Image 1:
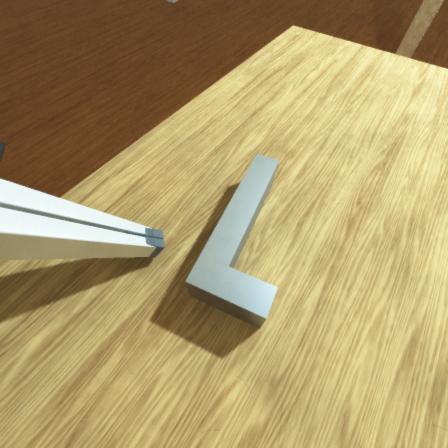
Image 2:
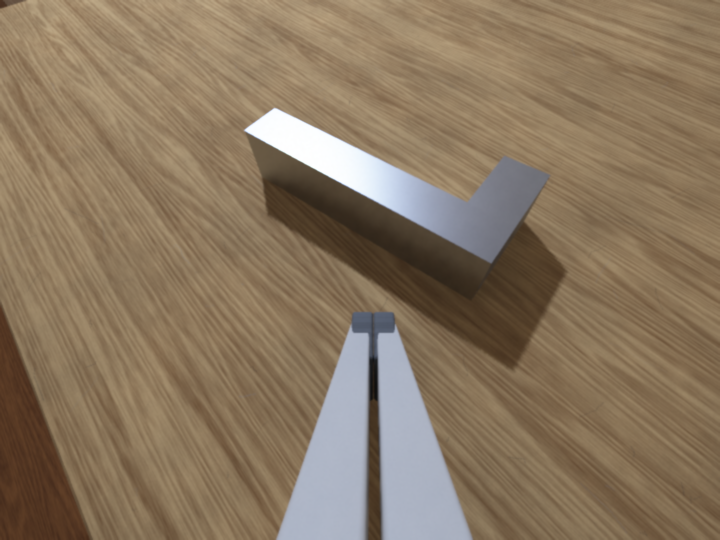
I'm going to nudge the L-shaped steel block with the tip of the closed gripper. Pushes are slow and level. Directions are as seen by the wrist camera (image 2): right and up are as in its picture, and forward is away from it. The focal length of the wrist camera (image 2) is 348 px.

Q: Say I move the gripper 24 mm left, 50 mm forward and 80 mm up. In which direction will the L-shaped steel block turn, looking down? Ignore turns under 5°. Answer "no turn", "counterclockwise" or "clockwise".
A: clockwise
